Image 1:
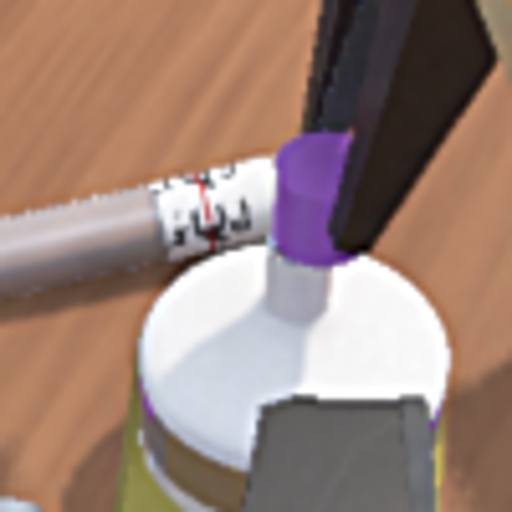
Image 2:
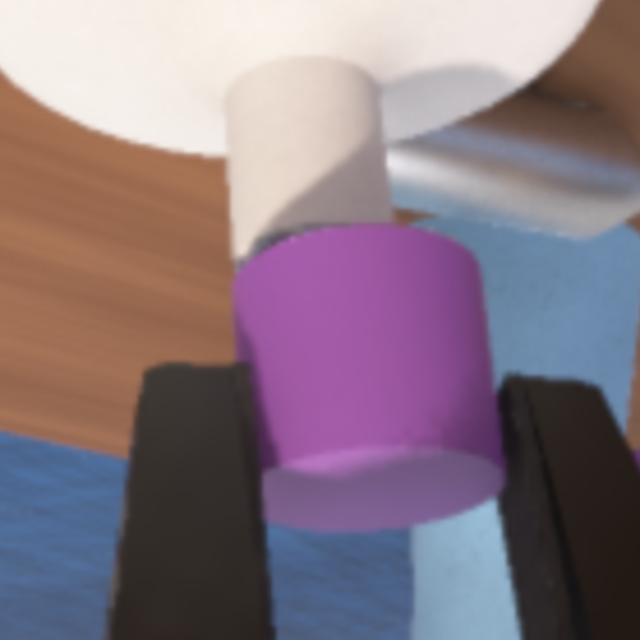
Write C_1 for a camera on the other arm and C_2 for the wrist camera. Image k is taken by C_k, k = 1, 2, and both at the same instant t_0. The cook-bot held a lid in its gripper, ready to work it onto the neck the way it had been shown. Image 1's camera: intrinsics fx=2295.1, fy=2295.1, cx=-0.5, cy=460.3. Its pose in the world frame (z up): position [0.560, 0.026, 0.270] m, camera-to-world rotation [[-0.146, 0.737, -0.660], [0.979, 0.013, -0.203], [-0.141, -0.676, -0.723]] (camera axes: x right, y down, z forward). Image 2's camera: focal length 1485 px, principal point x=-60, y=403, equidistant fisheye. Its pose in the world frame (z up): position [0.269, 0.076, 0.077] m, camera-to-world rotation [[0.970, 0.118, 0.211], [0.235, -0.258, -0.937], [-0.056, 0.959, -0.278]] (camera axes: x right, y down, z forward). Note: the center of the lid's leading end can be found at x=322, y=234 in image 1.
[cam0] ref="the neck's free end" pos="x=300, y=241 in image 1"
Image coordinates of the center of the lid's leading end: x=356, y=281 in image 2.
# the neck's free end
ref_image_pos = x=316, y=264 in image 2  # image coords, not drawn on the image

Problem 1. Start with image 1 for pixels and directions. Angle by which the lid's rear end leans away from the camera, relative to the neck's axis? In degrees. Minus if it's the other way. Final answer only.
0
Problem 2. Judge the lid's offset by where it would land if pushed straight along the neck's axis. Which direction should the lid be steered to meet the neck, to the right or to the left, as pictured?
It should be steered to the left.
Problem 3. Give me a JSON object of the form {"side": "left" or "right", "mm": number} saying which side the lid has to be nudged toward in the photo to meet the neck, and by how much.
{"side": "left", "mm": 3}
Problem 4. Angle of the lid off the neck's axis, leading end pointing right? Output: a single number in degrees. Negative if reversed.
0
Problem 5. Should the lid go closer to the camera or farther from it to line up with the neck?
Farther
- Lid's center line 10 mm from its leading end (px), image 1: x=326, y=182
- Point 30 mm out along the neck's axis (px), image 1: x=311, y=77
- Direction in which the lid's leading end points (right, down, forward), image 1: [0.05, 0.67, 0.74]
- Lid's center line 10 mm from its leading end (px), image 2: x=369, y=441
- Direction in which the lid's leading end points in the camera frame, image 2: [0.03, -0.93, 0.37]
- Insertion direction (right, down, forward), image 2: [0.03, -0.93, 0.37]
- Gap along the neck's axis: 2 mm
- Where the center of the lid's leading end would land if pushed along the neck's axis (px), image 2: x=353, y=244
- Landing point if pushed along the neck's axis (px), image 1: x=321, y=247
